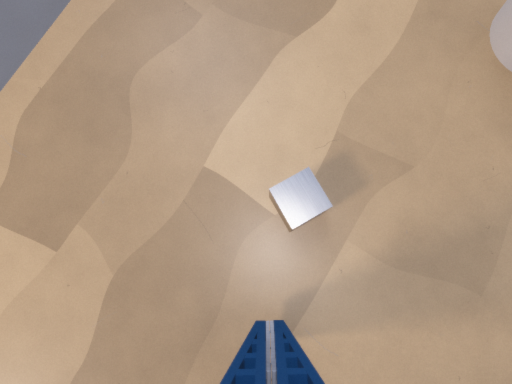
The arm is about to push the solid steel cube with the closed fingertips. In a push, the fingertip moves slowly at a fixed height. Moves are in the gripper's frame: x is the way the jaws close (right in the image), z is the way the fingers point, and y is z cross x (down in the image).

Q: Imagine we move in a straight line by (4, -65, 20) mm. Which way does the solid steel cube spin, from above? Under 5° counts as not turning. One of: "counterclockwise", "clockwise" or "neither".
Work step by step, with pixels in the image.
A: The push goes from (270, 336) to (273, 190).
In the image, it goes mostly up.
The center of mass is at (298, 201).
The push's line passes left of the center of mass.
Pushing up, left of the center of mass, turns it clockwise.
Answer: clockwise

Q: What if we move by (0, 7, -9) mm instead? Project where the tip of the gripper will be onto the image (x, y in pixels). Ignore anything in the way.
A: (271, 364)

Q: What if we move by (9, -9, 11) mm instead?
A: (287, 306)
